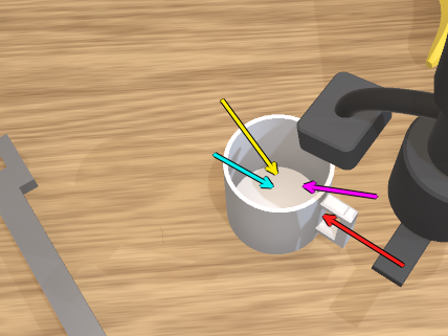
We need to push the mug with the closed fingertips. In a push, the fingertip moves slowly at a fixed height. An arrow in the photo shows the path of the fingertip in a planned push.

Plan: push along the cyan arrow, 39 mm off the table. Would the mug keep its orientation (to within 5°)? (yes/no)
yes
